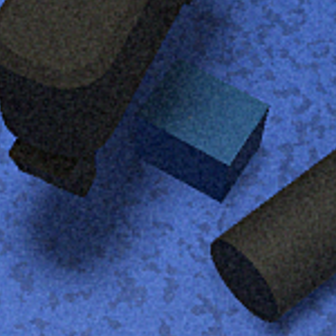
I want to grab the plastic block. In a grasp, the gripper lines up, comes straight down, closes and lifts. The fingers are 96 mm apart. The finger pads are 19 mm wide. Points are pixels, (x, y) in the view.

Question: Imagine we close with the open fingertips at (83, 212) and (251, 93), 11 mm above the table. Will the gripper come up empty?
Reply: No
